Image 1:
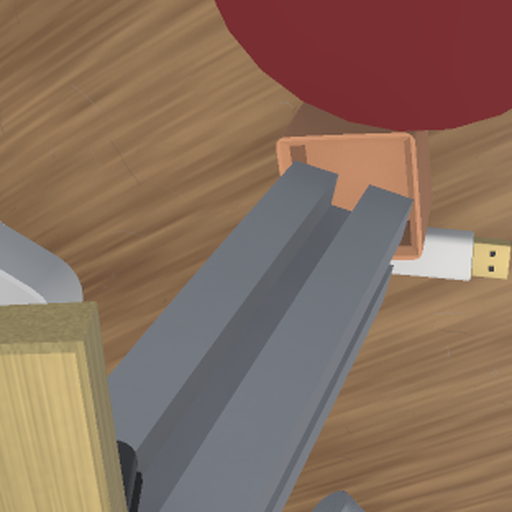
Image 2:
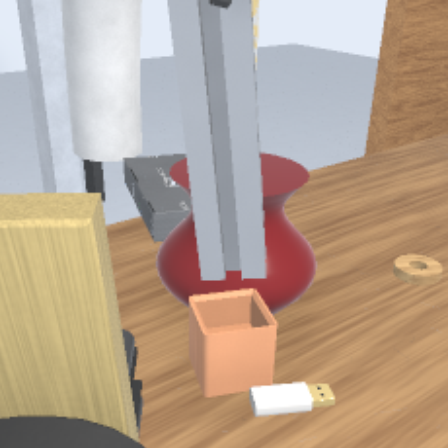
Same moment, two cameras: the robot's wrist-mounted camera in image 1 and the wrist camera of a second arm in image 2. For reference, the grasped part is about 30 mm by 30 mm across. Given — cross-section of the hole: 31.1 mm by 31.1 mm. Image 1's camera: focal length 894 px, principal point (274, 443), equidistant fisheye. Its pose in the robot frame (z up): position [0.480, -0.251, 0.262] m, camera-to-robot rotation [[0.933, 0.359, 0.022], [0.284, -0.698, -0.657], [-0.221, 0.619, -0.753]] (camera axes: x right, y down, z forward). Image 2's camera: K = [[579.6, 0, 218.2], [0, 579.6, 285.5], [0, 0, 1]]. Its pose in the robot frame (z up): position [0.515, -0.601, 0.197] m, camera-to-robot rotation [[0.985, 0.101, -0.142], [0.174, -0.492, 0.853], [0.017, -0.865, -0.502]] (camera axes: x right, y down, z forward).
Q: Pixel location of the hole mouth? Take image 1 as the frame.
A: (350, 199)

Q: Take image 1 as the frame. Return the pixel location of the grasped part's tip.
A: (340, 232)

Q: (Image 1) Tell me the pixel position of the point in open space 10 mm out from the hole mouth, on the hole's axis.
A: (344, 213)

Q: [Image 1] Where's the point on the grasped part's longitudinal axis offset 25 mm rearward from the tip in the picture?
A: (310, 278)

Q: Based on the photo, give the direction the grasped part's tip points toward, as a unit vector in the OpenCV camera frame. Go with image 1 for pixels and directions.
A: [0.33, -0.60, 0.73]

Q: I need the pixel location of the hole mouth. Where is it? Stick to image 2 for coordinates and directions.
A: (231, 310)

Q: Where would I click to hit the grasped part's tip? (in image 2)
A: (234, 263)

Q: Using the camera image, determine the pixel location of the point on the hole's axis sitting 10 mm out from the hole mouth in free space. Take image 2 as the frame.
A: (232, 293)

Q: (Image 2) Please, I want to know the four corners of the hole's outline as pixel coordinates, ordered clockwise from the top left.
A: (194, 298), (251, 291), (270, 323), (209, 331)

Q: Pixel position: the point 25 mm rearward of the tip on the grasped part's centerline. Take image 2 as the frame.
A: (230, 217)

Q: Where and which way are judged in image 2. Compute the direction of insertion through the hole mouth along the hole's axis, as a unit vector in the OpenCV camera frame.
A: [-0.02, 0.86, 0.50]

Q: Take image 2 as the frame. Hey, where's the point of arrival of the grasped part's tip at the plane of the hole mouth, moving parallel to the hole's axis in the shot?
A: (233, 308)

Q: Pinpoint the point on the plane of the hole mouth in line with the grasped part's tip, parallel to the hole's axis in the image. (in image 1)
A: (355, 192)

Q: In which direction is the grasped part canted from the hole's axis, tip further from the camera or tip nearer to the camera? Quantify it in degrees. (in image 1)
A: 2 deg nearer

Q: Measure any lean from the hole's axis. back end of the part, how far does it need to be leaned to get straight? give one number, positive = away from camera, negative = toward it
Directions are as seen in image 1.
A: -2°

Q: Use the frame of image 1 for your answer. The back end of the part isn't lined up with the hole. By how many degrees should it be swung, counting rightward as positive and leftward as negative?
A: +6°

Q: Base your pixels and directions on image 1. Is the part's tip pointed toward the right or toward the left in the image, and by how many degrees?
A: Toward the right, 6°

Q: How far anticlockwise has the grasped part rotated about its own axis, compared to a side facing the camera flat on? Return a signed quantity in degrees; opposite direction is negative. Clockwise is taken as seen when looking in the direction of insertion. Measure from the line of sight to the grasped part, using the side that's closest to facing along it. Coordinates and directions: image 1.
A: 16

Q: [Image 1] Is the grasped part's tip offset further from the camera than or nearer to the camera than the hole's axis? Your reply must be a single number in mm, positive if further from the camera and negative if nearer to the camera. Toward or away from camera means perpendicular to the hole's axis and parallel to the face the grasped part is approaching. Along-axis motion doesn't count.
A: -2

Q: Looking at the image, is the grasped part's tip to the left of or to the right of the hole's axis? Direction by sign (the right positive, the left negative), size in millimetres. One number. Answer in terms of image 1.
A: 1

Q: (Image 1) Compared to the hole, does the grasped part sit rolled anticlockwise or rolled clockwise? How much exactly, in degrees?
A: 19 deg clockwise

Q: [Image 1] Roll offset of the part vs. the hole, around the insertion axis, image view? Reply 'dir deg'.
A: cw 19

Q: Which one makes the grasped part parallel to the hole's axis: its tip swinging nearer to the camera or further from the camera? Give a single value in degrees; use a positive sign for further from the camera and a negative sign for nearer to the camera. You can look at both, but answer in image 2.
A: -1
